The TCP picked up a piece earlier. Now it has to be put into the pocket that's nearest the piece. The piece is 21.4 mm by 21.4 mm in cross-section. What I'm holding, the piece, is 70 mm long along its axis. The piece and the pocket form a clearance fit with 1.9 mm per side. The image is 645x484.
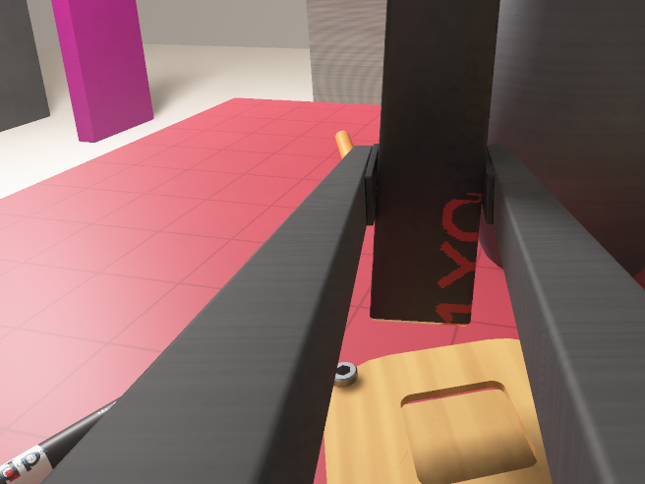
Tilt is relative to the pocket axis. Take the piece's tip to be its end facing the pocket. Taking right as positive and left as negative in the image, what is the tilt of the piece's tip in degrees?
-4°
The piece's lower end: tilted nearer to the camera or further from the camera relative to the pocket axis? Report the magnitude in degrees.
6° nearer
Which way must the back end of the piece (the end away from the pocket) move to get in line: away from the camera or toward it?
Toward it
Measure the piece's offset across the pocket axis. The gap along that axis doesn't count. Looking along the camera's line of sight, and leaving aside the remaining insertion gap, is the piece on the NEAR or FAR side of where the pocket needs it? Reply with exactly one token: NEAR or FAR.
FAR
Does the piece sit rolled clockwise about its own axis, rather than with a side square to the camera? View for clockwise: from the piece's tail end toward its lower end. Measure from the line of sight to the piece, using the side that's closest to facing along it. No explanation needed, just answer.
No
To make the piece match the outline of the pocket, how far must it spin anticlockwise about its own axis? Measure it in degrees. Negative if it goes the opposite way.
12
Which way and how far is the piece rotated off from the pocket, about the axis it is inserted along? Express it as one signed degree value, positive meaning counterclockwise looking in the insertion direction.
-12°
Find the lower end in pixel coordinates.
[420, 301]
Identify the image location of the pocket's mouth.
[465, 428]
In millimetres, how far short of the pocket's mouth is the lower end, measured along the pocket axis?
23 mm
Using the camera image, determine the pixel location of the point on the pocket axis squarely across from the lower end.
[466, 338]
